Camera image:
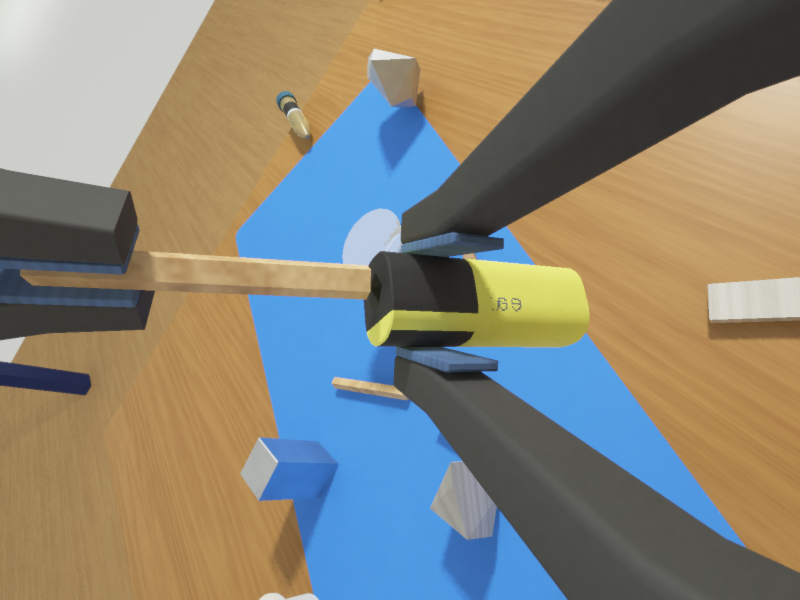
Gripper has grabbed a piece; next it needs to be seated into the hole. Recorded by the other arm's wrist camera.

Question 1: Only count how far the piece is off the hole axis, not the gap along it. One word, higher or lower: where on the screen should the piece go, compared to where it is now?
lower
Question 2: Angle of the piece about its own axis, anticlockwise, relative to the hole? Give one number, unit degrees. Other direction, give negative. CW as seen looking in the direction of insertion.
+18
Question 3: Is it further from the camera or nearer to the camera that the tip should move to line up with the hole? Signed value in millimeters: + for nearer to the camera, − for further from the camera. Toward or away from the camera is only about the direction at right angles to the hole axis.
-4
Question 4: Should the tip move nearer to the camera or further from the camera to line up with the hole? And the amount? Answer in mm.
further, 4 mm
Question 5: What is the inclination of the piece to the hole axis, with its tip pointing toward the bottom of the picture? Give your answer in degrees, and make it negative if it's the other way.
0
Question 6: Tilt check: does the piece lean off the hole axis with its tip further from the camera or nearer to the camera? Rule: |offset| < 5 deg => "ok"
nearer
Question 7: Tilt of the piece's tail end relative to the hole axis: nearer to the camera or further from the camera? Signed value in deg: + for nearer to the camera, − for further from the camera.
-8
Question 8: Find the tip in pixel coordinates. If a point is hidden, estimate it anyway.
(367, 282)
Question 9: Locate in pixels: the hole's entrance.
(374, 292)
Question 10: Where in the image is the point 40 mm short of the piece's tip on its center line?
(151, 270)
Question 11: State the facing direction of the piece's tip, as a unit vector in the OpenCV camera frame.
[0.96, 0.04, 0.28]
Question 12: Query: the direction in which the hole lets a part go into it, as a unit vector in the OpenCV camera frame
[0.91, 0.05, 0.40]
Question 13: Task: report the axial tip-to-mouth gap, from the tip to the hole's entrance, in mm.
3 mm
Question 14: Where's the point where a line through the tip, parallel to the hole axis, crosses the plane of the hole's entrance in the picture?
(381, 283)
